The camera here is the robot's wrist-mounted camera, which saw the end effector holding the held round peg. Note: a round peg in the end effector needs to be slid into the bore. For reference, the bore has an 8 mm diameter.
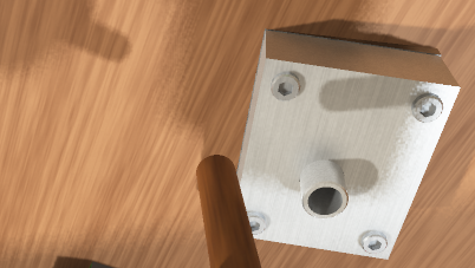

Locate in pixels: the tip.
[215, 172]

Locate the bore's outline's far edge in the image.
[324, 215]

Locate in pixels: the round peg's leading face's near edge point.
[214, 154]

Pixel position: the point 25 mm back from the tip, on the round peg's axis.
[232, 251]

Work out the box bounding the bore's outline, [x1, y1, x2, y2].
[307, 186, 342, 215]

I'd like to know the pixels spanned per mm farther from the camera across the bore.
3.5

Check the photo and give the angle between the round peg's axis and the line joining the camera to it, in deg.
31 degrees

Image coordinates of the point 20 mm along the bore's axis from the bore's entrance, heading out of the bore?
[333, 255]

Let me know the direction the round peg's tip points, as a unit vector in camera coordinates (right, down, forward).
[-0.05, -0.56, 0.83]

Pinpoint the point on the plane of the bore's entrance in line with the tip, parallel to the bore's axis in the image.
[221, 125]

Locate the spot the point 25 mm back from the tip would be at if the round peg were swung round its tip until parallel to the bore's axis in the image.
[205, 254]

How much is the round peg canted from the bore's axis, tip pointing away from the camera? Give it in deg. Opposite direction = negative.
1

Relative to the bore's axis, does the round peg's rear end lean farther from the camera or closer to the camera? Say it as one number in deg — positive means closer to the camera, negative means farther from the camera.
1

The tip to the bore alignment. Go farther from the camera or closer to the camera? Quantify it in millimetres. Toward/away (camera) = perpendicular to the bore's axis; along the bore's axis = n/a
Farther, 21.2 mm

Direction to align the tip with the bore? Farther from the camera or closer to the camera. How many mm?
Farther, 21.2 mm

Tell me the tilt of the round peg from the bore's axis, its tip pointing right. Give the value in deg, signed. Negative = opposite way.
-10

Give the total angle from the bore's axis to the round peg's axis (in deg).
10 degrees
